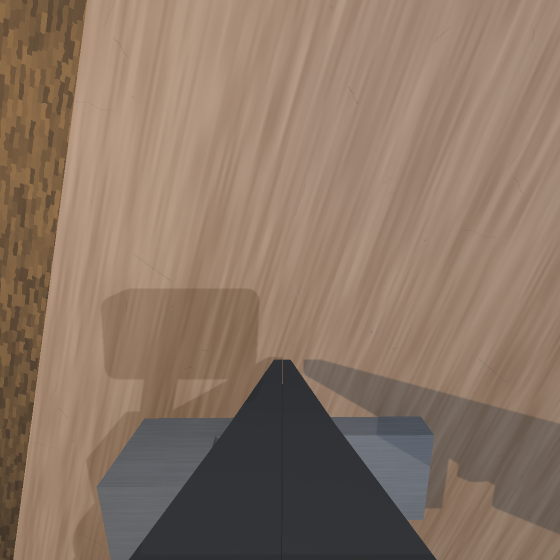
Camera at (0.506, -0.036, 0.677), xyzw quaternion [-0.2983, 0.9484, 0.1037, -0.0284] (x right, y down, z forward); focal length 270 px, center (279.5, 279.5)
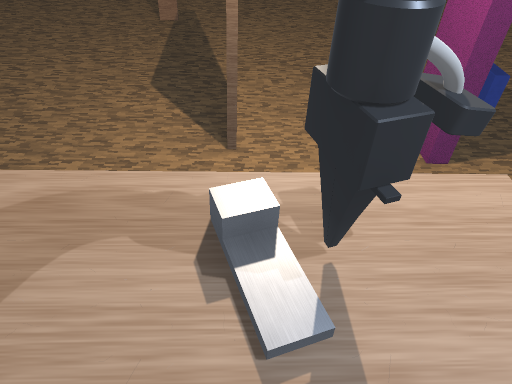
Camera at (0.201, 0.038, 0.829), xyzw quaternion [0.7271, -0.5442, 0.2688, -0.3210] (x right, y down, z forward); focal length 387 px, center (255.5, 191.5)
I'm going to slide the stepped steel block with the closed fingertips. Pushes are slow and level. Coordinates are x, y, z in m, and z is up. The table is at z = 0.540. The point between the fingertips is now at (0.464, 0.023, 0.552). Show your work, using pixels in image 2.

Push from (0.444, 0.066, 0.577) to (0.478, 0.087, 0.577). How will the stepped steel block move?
Center of mass: (256, 243)
Path: (285, 231) to (271, 202)
Looking along the push, its line passes 0.023 m right of the center of mass.
Pushing on the right turns it counterclockwise.
Answer: It slides, and turns counterclockwise by about 10° (seen from above).
